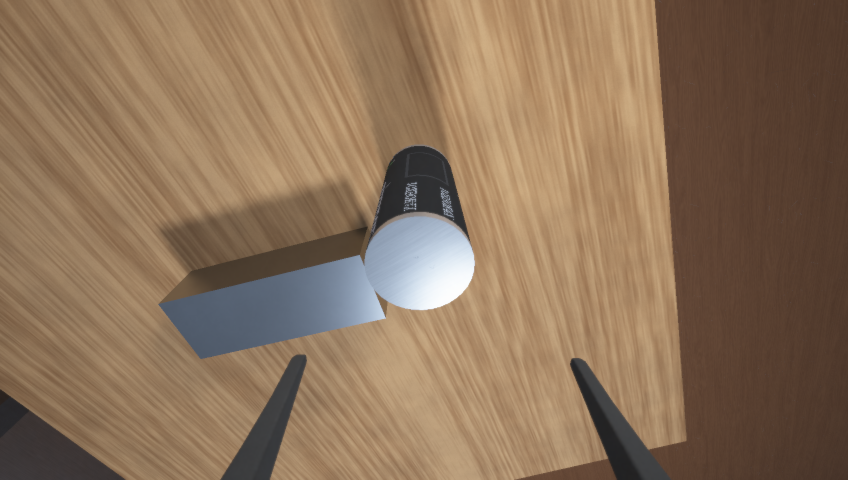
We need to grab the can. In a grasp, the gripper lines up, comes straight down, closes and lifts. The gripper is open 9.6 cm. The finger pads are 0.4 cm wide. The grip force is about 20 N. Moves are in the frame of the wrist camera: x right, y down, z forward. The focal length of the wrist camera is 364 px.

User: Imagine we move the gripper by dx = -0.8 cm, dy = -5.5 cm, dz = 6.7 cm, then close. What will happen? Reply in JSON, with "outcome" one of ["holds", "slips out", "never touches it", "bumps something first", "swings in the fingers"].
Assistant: {"outcome": "holds"}

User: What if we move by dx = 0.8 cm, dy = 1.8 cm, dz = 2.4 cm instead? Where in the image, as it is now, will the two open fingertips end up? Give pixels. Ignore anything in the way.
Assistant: (342, 381) and (566, 384)

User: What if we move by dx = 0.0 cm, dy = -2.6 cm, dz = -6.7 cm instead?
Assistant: (183, 330) and (717, 338)
